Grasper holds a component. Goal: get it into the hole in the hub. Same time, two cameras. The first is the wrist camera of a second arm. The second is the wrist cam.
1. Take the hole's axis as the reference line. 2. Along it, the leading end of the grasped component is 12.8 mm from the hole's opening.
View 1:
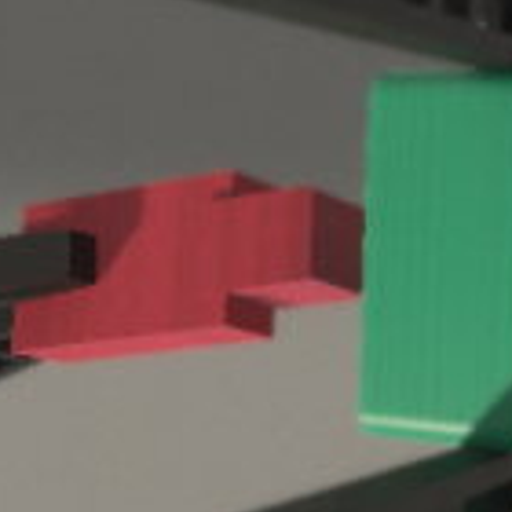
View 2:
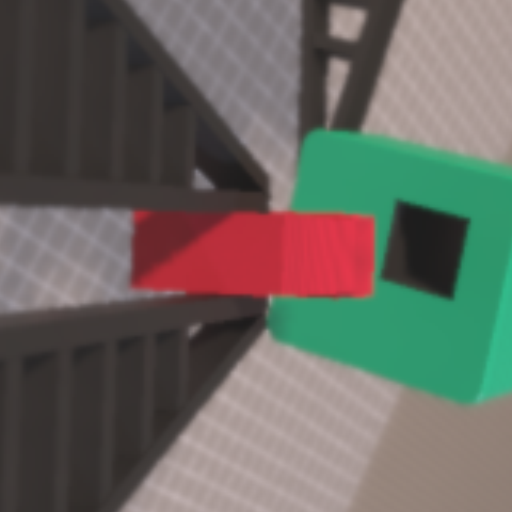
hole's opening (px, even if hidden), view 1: (439, 299)
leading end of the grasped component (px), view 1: (339, 242)
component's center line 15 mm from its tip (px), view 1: (211, 261)
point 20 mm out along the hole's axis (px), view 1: (268, 288)
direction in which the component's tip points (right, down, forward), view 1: [0.89, -0.13, -0.43]
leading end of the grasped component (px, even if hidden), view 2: (337, 255)
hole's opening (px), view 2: (424, 249)
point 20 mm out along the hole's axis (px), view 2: (343, 255)
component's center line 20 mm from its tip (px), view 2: (272, 253)
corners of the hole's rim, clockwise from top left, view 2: (396, 198), (470, 218), (453, 301), (379, 279)
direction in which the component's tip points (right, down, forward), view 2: [0.35, 0.07, 0.93]
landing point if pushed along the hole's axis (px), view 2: (388, 251)
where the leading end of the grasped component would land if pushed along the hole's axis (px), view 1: (450, 247)
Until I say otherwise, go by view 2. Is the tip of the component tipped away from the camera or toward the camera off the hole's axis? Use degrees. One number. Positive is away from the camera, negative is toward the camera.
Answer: 10
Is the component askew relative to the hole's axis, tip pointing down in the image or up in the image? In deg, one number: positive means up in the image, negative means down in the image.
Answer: -2
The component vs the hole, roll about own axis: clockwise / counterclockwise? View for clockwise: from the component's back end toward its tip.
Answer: counterclockwise
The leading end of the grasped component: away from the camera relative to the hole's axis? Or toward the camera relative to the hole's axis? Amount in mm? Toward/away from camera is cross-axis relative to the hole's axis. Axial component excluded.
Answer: away, 4.8 mm
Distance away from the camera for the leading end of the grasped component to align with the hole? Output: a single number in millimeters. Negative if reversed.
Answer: -4.8
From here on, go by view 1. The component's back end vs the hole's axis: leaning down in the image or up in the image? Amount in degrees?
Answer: down, 9°
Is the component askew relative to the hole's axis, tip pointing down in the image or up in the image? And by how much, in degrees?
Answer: up, 9°
